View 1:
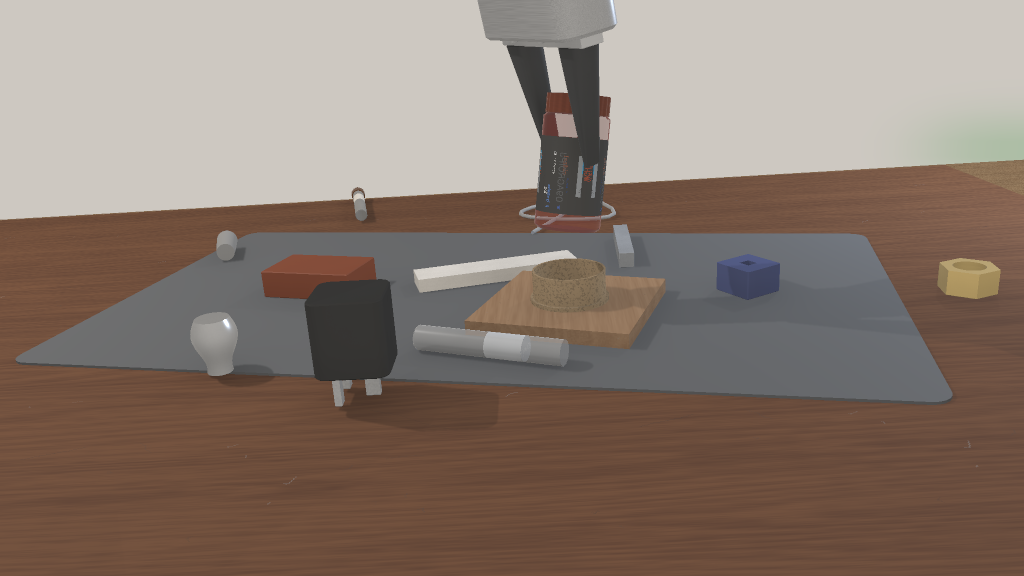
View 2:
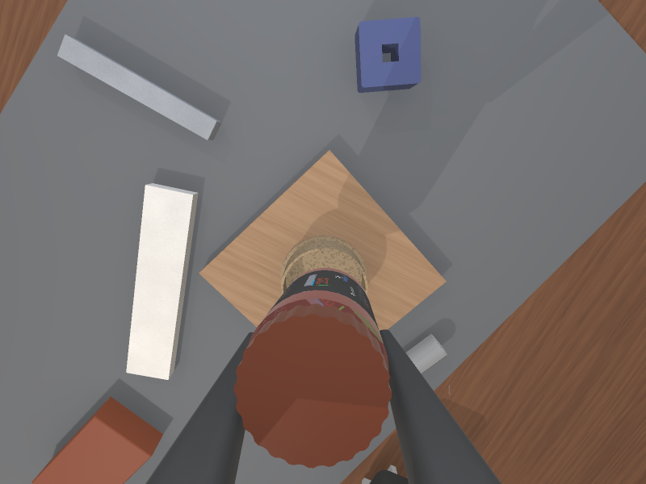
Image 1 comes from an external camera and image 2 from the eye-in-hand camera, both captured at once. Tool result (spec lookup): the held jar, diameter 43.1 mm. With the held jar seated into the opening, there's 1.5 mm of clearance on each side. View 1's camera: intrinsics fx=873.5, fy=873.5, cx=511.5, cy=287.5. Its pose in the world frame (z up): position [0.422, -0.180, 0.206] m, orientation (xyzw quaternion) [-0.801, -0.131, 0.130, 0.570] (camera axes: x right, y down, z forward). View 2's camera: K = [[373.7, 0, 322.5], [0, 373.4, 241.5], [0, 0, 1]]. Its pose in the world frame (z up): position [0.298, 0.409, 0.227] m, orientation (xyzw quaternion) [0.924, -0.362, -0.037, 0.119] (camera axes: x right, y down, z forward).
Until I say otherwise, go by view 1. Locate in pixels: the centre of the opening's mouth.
(568, 269)

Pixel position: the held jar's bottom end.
(566, 228)

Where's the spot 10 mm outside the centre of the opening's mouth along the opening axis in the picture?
(568, 254)

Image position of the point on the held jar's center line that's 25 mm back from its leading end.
(570, 190)

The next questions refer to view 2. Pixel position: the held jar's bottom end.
(325, 311)

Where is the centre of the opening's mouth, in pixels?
(324, 290)

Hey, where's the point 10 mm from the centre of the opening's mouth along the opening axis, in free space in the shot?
(324, 296)

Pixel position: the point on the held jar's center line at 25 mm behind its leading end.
(323, 325)

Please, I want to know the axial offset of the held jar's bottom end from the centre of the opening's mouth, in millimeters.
27.8

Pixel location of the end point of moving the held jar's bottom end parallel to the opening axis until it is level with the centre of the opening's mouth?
(324, 290)

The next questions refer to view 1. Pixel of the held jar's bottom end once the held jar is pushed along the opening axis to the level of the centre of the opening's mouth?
(568, 269)

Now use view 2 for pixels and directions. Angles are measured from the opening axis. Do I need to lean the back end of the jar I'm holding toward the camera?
No.

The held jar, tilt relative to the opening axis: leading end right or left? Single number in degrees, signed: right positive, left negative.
3.2

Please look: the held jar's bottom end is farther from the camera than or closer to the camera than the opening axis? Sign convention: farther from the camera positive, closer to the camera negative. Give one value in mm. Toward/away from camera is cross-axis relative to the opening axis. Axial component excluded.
0.0
